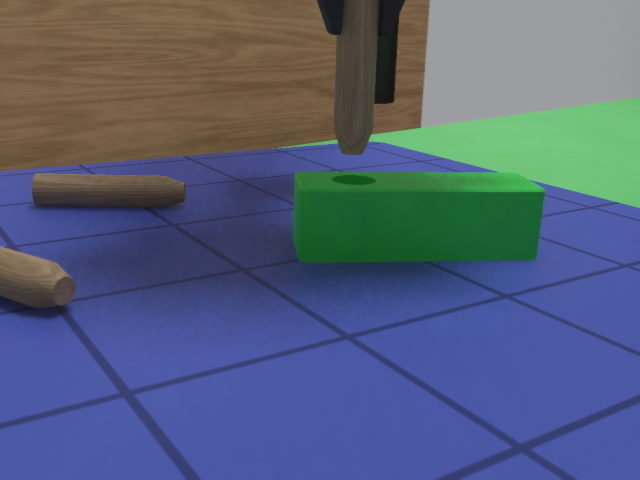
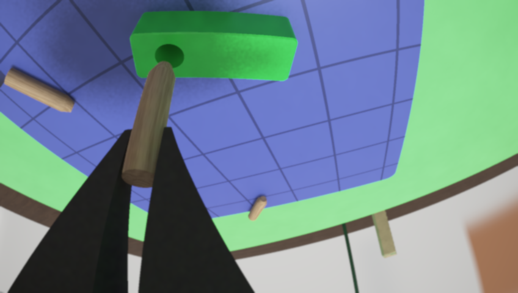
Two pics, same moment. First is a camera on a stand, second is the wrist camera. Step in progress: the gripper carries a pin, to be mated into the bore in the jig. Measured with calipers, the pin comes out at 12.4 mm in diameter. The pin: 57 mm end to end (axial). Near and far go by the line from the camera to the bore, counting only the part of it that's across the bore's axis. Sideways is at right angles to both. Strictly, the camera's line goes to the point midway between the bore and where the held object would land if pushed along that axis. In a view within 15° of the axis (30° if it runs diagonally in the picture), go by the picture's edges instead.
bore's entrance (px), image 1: [353, 179]
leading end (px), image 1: [352, 152]
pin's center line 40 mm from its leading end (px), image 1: [357, 22]
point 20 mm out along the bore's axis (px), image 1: [356, 117]
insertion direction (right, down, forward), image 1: [-0.03, 0.95, 0.30]
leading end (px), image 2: [164, 67]
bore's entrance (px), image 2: [169, 56]
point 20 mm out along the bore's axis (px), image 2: [162, 83]
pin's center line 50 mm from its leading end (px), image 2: [143, 161]
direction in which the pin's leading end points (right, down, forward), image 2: [-0.08, -0.82, 0.57]
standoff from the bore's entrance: 9 mm
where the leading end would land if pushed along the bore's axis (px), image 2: [167, 56]
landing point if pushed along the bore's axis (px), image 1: [351, 179]
